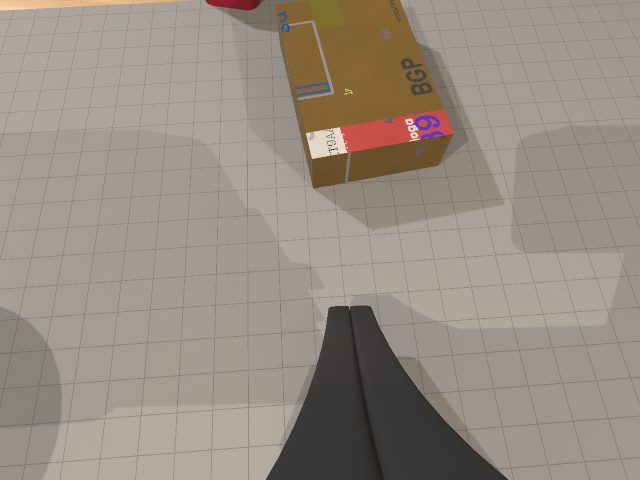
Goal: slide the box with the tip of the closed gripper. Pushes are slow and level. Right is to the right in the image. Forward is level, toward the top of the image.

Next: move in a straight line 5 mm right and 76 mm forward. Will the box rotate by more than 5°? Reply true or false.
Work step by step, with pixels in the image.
The push goes from [349, 311] to [355, 124].
In the image, it goes mostly up.
The center of mass is at [355, 83]. Projected to the push's height, it's at [356, 78].
The push's line passes through the center of mass.
Pushing up, through the center of mass, slides it with almost no turn.
Answer: false
